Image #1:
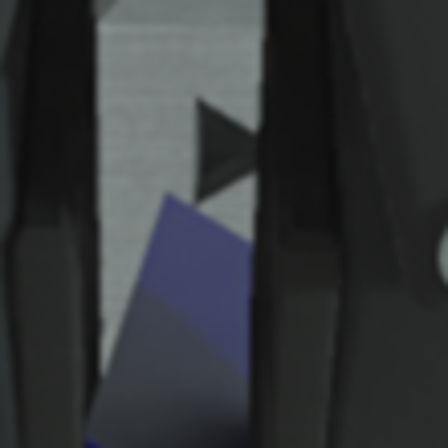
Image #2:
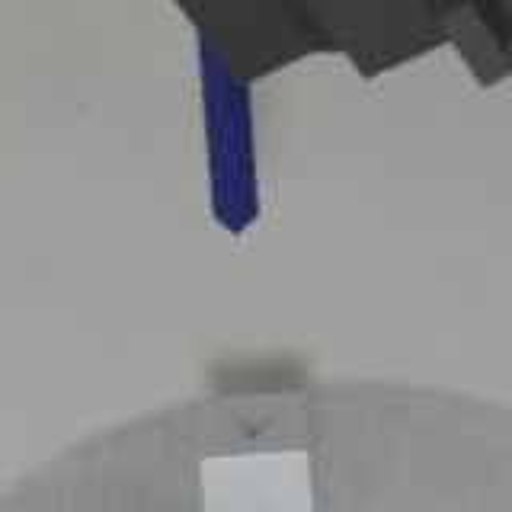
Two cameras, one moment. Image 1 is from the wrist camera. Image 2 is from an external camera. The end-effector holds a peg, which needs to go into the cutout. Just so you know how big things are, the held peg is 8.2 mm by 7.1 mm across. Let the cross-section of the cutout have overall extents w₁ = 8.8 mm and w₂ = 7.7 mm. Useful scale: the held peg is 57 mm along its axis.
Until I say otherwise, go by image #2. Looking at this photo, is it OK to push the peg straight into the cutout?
Yes. It's lined up and straight, so guide it straight in.
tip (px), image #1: (203, 256)
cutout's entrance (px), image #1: (225, 152)
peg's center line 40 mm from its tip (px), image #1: (167, 427)
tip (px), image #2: (236, 224)
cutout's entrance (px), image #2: (253, 424)
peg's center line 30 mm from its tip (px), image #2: (223, 72)
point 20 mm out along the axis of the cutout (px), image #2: (245, 331)
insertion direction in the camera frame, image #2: [0.01, 0.88, 0.48]
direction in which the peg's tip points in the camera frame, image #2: [0.01, 0.88, 0.48]
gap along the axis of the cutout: 42 mm
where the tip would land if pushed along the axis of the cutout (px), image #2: (252, 424)
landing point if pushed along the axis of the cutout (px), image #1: (225, 153)
